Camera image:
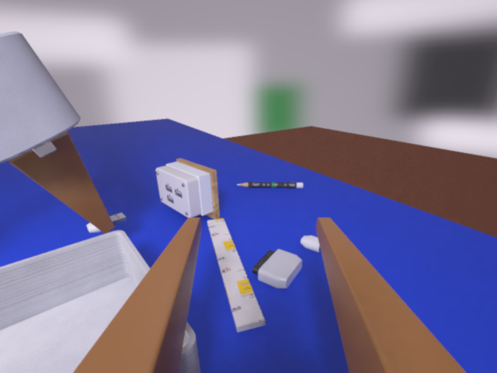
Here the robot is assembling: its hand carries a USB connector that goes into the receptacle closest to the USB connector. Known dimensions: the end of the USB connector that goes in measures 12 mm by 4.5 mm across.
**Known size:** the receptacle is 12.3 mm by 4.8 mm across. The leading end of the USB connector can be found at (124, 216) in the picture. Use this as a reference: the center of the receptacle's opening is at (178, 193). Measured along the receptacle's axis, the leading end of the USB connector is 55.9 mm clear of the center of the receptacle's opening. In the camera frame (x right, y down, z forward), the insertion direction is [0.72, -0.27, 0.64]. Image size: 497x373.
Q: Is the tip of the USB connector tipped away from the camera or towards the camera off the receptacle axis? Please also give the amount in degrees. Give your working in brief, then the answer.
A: If it were straight, the USB connector would be seen about 75° from end-on
It's seen about 79° from end-on
Its back end leans 79 - 75 = 4° away from the camera, so its tip points towards the camera
Answer: Towards, 4 degrees
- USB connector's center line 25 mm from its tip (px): (94, 226)
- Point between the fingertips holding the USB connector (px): (105, 226)
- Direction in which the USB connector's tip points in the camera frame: [0.76, -0.29, 0.59]
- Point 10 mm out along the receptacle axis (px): (169, 196)
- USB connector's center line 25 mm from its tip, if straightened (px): (94, 226)
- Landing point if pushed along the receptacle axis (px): (178, 198)
